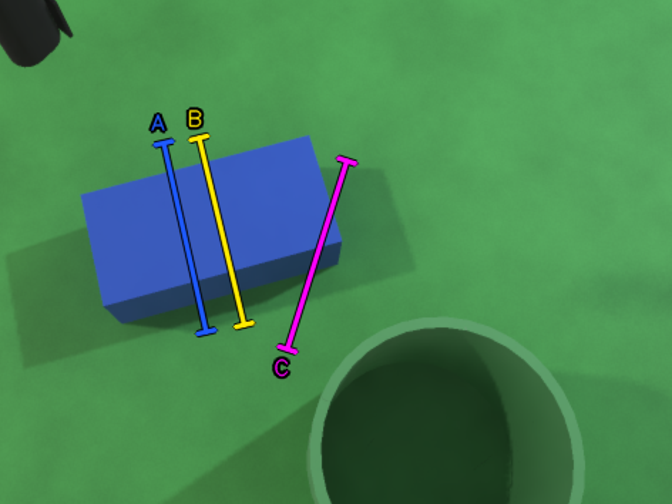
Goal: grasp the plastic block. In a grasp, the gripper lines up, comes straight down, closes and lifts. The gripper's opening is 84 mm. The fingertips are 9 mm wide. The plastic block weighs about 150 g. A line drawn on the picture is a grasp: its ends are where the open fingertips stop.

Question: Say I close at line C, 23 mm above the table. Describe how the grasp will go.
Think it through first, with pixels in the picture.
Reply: Open fingertips: (287, 349) and (346, 160)
Way in: clear.
The fingers overlap it by 14 mm from their tips.
They only catch its edge, so the first finger pushes it aside.
Answer: A finger catches its edge, and pushes it aside.
